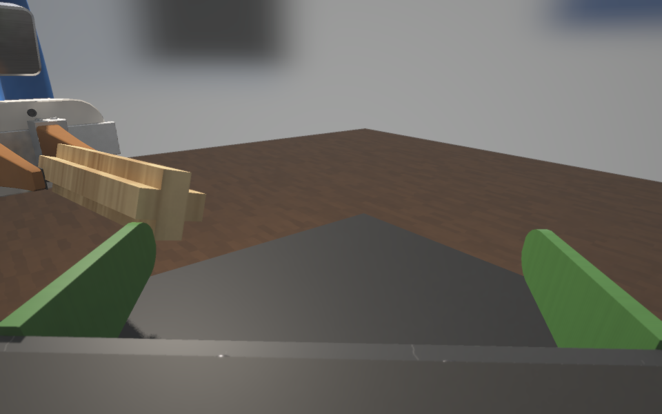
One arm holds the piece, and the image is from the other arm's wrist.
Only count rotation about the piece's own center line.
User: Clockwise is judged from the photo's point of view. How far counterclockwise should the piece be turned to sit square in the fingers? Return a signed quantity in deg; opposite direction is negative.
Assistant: 18

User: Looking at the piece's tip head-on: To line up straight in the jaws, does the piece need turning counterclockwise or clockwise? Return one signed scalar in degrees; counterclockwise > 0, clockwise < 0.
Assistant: 18

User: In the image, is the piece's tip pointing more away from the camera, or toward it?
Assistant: Toward

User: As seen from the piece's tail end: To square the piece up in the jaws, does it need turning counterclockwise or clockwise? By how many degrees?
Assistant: Clockwise, 18°

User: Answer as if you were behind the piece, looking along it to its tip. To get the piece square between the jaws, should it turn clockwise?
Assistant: Yes
